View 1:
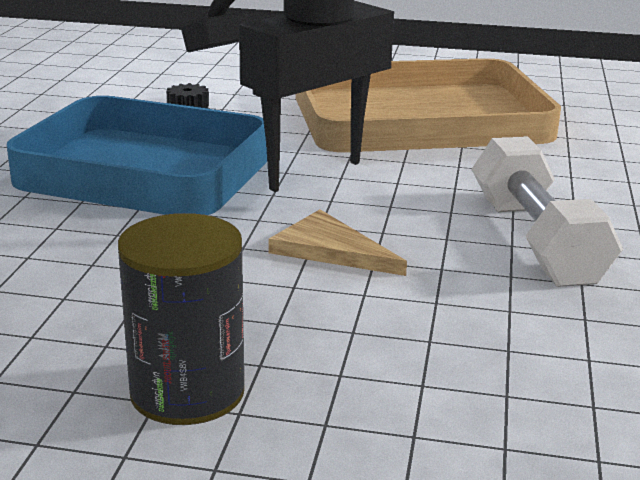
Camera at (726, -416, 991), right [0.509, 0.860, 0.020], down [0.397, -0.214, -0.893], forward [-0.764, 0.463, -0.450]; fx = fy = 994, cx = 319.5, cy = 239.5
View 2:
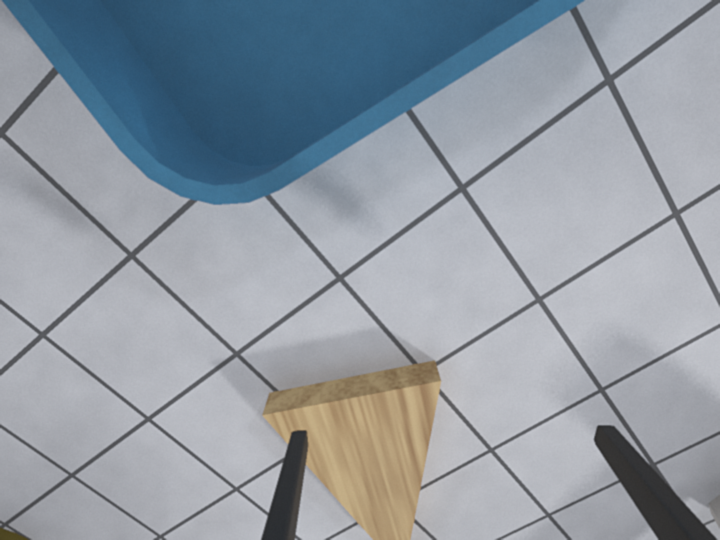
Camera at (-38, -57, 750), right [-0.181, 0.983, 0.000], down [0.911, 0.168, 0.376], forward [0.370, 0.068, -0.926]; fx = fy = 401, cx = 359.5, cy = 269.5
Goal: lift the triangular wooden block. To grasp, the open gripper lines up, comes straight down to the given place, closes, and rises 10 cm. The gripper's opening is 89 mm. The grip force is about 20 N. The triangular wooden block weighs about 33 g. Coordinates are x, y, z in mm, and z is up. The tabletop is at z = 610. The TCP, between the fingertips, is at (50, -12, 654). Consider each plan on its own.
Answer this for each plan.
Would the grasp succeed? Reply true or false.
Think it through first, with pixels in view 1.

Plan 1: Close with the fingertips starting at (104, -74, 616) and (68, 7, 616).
Open fingertips: (282, 258) and (344, 220)
Their height above the table: 6 mm
Way in: clear.
The fingers overlap it by 8 mm from their tips.
Width at the pads: 60 mm
Once gripped, the pads press on it about 20° from head-on.
Weight: about 33 g
Center of mass: (330, 242), 16 mm horizontally from the middle of where it's gripped
The pads can hold that.
Answer: true

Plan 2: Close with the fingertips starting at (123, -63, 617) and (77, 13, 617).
Open fingertips: (305, 263) and (355, 222)
Their height above the table: 7 mm
Way in: clear.
The fingers overlap it by 7 mm from their tips.
Width at the pads: 50 mm
Once gripped, the pads press on it about 20° from head-on.
Weight: about 33 g
Center of mass: (330, 242), 2 mm horizontally from the middle of where it's gripped
The pads can hold that.
Answer: true

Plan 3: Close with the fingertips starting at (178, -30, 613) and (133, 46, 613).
Open fingertips: (378, 288) and (423, 243)
Their height above the table: 3 mm
Way in: clear.
The fingers overlap it by 10 mm from their tips.
Width at the pads: 6 mm
Once gripped, the pads press on it about 20° from head-on.
Weight: about 33 g
Center of mass: (330, 242), 65 mm horizontally from the middle of where it's gripped
The pads can hold that.
Answer: true

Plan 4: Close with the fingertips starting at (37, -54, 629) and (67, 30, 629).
Open fingertips: (265, 207) and (366, 200)
Their height above the table: 19 mm
Way in: clear.
Between the pads: nothing. They close 6 mm short of it.
Answer: false

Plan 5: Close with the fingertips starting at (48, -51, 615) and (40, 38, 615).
Open fingertips: (274, 226) and (356, 203)
Their height above the table: 5 mm
Way in: clear.
Between the pads: nothing. They close 4 mm to the side of it.
Answer: false

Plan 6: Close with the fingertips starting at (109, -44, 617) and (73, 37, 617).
Open fingertips: (317, 251) and (375, 214)
Their height above the table: 7 mm
Way in: a finger hits the triangular wooden block at (314, 243).
Answer: false
